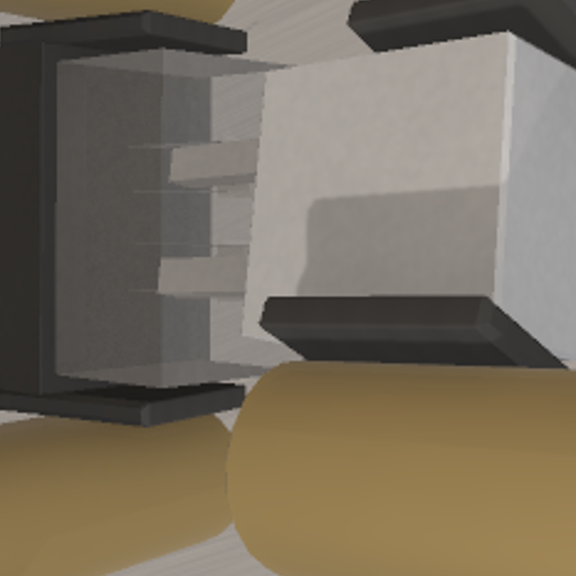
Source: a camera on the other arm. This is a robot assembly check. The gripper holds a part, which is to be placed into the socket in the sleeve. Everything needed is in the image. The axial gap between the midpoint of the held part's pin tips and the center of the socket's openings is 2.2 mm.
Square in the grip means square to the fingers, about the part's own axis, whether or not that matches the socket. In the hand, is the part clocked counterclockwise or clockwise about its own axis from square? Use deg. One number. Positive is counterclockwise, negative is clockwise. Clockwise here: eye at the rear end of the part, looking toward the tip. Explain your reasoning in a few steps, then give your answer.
Across its tip, its midline runs from (169, 295) to (184, 152)
Square in the fingers, that would run from (155, 289) to (197, 159)
So it's rolled about 16° counterclockwise
So: +16

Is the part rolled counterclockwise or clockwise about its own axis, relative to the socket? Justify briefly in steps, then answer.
Across its tip, its midline runs from (169, 295) to (184, 152)
Matched to the socket, that would run from (179, 296) to (174, 150)
So it's rolled about 11° clockwise
So: Clockwise

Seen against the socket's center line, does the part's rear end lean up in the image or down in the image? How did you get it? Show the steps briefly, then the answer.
Tip at (176, 223)
20 mm back along its center line: (415, 207)
If it were straight, that would be at (415, 224)
The difference has a component of 16.7 px up in the image
At about 16.55 px/mm, that's 16.7 / 16.55 = 1.0 mm
Its rear end leans asin(1.0 / 20) = 3° that way, so its tip points down in the image
So: Up

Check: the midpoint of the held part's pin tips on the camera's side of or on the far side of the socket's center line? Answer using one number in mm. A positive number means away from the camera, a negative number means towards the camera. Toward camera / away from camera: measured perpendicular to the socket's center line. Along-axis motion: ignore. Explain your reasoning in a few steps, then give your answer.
Tip at (176, 223), socket at (238, 218)
Gap along the axis ≈ 2.2 mm
Pushed straight in, it lands at (154, 223)
Its miss has a component of 83.3 px towards the camera
Scale that way ≈ 9.13 px/mm
Offset = 83.3 / 9.13 = 9.1 mm
So: -9.1

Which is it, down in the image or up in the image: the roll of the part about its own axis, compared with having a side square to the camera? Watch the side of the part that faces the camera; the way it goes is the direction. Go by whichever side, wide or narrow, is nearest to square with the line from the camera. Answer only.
Up

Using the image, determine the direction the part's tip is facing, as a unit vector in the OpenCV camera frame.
[-0.70, 0.06, 0.72]

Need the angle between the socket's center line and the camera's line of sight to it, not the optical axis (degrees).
49°

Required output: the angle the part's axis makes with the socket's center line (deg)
3°
